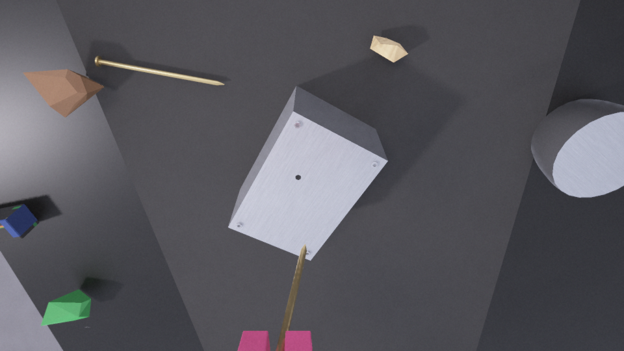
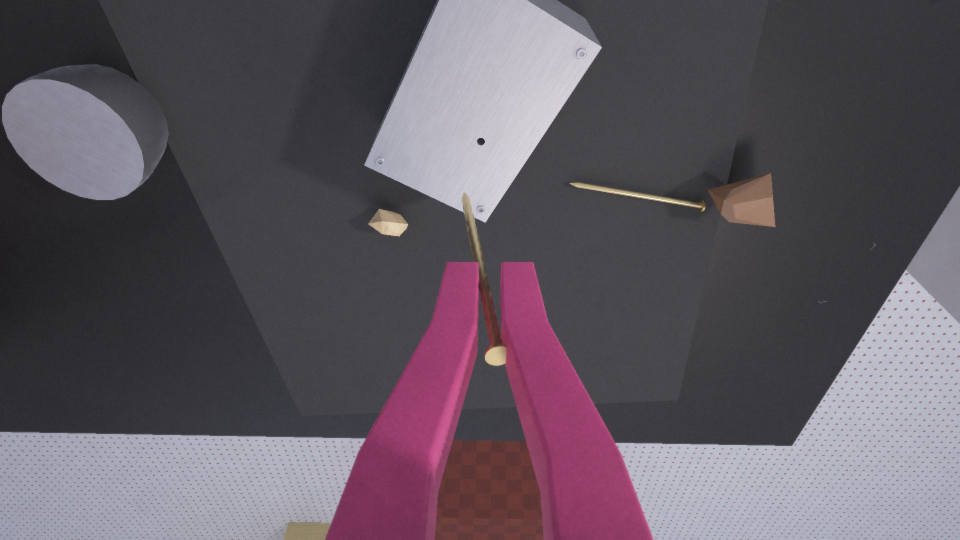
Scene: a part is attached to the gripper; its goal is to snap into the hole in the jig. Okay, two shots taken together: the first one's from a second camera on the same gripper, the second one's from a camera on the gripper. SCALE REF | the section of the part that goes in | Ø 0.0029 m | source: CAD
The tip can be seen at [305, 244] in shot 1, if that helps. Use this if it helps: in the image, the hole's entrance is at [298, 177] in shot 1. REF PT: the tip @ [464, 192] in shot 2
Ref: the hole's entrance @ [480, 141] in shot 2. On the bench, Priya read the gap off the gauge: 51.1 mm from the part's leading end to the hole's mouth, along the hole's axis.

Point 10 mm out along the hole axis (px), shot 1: [297, 186]
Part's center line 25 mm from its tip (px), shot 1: [295, 286]
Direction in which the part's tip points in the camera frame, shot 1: [0.14, -0.52, 0.84]
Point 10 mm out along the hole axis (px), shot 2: [480, 152]
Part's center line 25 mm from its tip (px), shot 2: [472, 233]
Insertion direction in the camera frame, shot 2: [0.02, -0.62, 0.78]
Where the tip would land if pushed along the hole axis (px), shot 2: [469, 131]
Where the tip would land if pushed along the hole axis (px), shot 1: [306, 184]
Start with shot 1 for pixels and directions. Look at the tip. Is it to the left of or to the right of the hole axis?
Right
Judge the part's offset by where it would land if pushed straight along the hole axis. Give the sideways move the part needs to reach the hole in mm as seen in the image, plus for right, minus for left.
-5.1 mm
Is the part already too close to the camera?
No
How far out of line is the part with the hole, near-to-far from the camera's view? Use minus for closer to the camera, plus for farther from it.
+4.5 mm
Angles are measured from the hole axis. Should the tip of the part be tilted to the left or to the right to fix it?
The tip should be tilted to the left.
